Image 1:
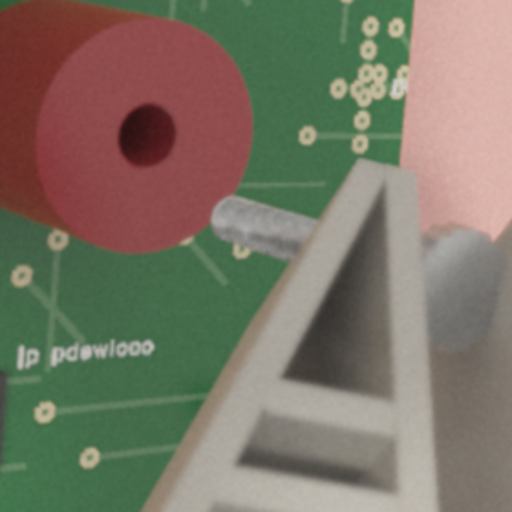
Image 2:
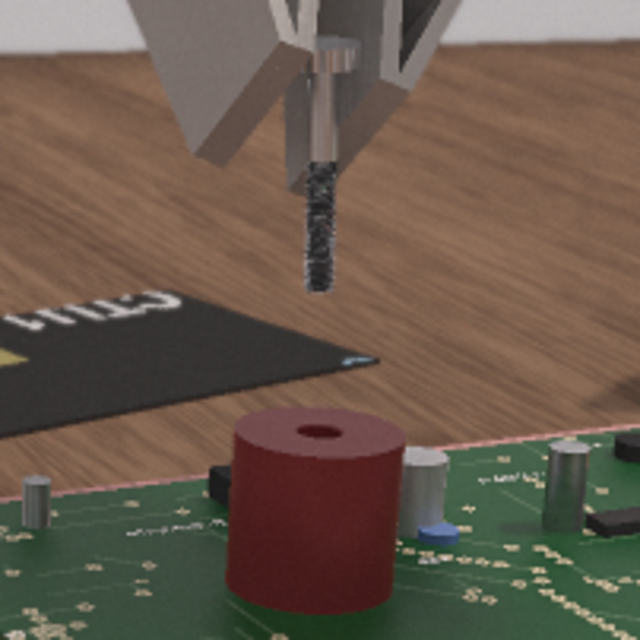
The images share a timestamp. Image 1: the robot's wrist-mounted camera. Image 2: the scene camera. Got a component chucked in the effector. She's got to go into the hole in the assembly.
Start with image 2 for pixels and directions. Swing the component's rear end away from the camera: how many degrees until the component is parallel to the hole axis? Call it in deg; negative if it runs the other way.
1
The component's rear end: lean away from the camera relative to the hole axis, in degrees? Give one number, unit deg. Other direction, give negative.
-1
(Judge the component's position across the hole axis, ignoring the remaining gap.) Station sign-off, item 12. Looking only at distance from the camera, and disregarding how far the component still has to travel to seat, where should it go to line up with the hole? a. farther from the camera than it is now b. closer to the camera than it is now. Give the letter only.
b
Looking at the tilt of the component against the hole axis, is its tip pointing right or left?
right
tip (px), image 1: [229, 218]
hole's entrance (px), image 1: [148, 136]
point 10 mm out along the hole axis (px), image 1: [222, 157]
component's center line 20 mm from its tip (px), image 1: [424, 279]
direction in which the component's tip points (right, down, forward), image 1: [-0.71, -0.13, 0.69]
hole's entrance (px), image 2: [320, 431]
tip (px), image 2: [318, 290]
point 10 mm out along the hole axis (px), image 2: [327, 330]
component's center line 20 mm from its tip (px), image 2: [323, 79]
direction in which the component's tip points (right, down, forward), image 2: [0.00, 0.90, 0.43]
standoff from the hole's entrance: 13 mm
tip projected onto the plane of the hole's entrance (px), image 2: [309, 420]
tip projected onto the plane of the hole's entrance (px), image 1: [133, 186]
